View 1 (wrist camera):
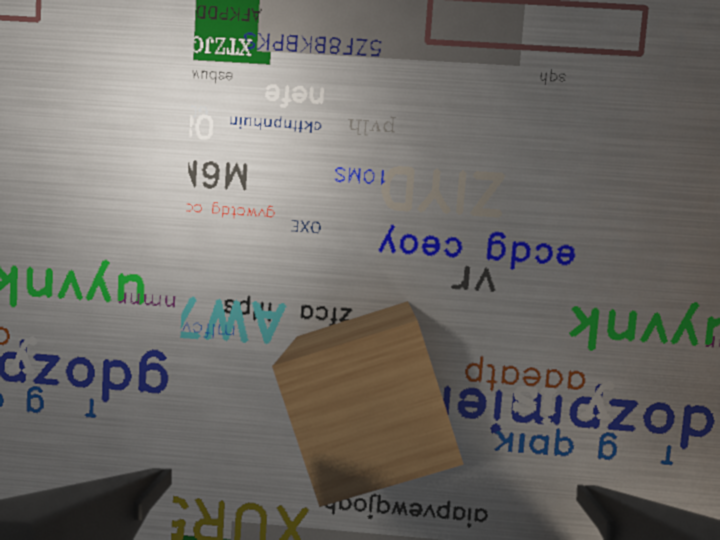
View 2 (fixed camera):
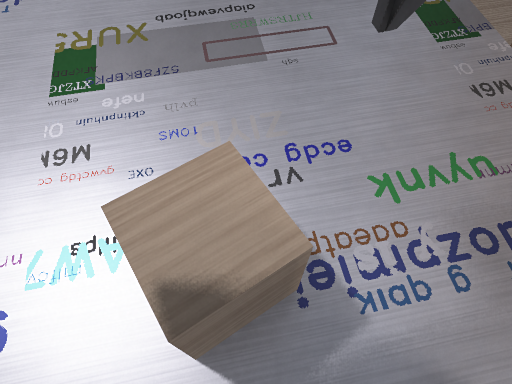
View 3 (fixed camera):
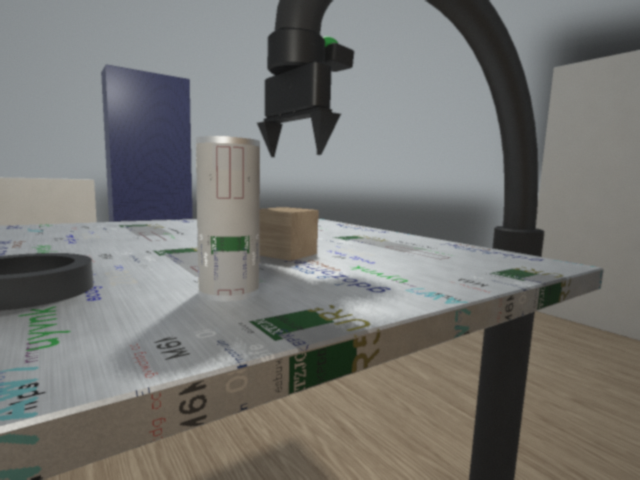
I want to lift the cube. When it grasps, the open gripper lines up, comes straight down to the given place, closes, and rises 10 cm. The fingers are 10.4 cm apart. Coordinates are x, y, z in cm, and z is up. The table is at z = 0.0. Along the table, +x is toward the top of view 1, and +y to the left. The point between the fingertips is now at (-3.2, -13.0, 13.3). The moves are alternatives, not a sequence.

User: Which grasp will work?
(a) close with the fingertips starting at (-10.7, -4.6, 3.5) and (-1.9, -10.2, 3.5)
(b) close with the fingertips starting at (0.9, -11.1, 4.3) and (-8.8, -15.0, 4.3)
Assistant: (b)

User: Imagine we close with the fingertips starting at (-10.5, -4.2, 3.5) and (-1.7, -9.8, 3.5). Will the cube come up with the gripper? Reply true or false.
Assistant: false

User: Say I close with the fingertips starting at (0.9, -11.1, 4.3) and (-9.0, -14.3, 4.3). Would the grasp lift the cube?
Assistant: Yes.

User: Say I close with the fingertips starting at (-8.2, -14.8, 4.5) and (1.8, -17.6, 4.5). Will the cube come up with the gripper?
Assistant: No.

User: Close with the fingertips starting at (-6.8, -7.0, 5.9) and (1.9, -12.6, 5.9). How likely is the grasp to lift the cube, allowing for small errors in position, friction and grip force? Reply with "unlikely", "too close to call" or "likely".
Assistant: unlikely

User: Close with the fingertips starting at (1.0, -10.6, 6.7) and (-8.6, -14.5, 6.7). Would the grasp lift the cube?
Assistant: No.

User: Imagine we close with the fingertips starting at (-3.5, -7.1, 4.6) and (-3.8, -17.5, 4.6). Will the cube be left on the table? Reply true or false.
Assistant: false

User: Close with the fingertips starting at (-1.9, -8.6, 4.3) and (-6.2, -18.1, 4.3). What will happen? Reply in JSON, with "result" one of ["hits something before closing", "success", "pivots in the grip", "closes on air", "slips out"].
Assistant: {"result": "success"}

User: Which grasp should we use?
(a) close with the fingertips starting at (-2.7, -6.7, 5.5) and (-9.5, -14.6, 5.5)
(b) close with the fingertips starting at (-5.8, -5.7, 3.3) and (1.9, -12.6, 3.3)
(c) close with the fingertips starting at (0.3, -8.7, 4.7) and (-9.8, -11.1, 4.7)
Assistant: (c)
